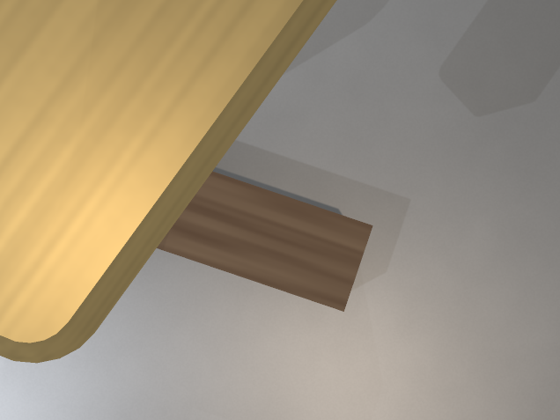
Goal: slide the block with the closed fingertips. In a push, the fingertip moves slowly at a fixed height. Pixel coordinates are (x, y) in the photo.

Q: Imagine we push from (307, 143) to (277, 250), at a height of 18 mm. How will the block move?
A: It slides, and turns clockwise by about 30° (seen from above).
